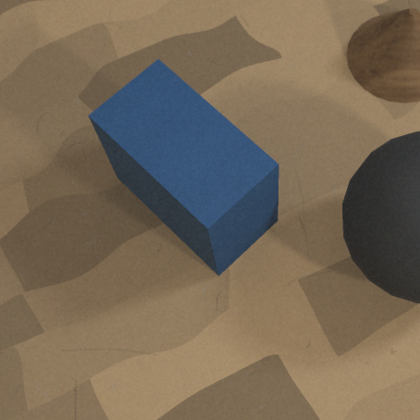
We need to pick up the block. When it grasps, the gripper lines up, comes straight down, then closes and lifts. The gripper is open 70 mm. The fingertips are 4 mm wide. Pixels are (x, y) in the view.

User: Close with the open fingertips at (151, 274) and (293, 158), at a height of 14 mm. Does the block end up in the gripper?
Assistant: Yes
